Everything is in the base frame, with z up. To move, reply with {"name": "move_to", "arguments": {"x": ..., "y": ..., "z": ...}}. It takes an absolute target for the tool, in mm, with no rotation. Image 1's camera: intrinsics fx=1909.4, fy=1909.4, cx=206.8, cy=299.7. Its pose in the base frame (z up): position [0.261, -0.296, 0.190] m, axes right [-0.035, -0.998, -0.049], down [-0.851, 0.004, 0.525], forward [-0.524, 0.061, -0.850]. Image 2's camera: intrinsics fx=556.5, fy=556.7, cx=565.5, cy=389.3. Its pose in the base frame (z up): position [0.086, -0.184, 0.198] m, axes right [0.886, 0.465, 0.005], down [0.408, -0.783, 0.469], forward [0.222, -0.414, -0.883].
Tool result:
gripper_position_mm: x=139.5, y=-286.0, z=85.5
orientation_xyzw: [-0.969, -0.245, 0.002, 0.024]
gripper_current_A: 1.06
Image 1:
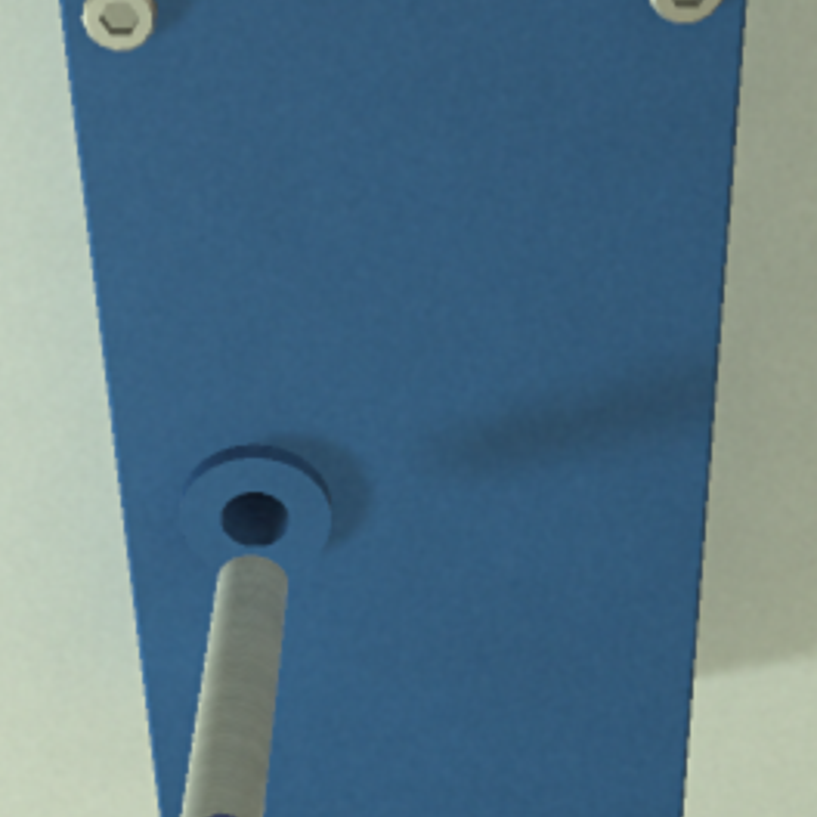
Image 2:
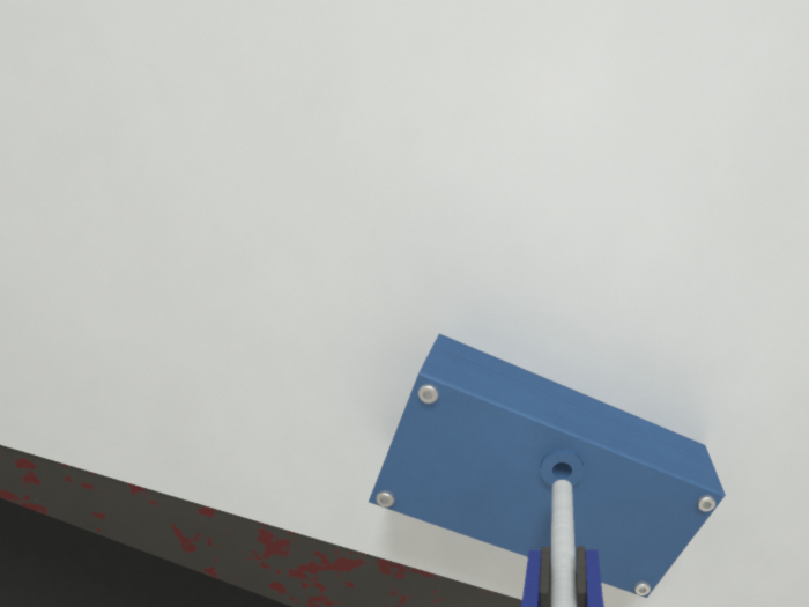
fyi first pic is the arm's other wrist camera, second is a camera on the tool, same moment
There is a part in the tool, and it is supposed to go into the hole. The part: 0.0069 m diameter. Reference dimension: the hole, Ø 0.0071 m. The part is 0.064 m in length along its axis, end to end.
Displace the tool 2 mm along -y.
{"name": "move_to", "arguments": {"x": 139.5, "y": -288.0, "z": 85.5}}
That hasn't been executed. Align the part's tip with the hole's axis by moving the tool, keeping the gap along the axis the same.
{"name": "move_to", "arguments": {"x": 139.5, "y": -285.9, "z": 85.5}}
